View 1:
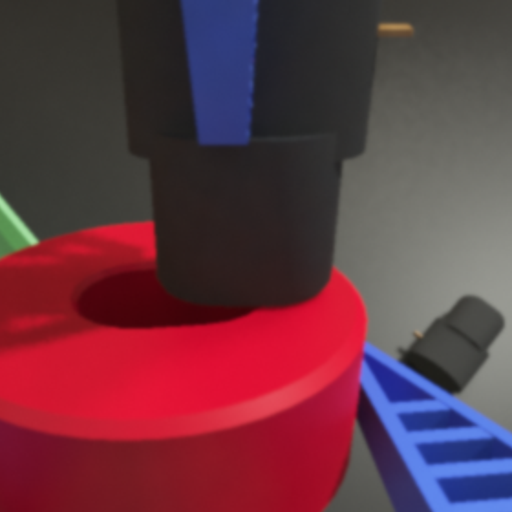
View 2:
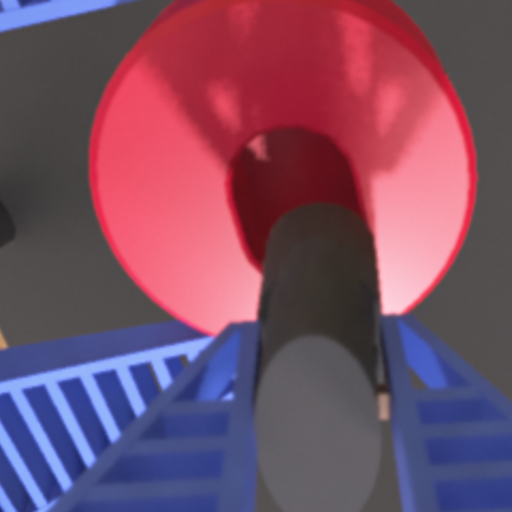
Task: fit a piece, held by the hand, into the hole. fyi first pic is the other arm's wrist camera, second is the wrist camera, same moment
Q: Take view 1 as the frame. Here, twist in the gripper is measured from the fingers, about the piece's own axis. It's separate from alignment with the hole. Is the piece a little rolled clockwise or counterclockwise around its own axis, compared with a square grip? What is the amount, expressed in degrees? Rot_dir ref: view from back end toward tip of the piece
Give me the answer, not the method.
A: 0.0°
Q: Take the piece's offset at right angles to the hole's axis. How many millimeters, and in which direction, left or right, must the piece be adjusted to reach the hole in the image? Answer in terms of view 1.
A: 9 mm, left
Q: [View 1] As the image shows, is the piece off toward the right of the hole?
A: Yes
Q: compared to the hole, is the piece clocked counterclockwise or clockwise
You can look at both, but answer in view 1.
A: clockwise
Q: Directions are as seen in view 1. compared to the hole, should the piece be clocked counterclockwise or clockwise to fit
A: counterclockwise
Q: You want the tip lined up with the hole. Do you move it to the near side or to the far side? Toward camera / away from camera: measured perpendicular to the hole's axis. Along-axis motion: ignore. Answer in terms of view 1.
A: Near side
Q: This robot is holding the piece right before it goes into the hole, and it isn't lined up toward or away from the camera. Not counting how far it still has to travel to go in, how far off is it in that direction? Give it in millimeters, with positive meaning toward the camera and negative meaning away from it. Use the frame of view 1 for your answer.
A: -2 mm
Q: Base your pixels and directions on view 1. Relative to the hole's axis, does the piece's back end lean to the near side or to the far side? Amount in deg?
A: 1.2° to the near side
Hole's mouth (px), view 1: (170, 291)
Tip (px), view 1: (243, 277)
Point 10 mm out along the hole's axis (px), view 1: (166, 210)
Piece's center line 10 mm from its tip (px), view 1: (244, 198)
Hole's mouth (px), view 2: (298, 212)
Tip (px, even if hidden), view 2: (323, 270)
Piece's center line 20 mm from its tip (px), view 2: (320, 352)
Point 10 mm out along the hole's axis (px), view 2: (297, 246)
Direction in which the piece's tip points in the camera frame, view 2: [-0.03, -0.56, 0.83]
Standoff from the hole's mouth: 1 mm
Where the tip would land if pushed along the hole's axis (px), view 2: (323, 268)
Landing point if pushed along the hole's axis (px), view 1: (243, 281)
